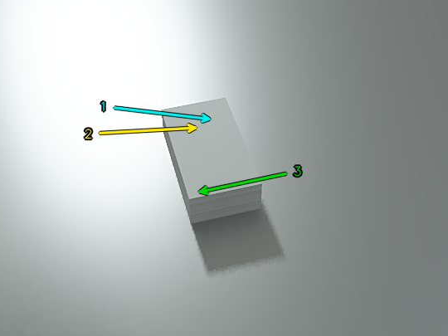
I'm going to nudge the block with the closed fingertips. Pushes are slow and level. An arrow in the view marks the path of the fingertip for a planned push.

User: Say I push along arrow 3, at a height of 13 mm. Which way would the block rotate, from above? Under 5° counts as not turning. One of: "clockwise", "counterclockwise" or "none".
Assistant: clockwise
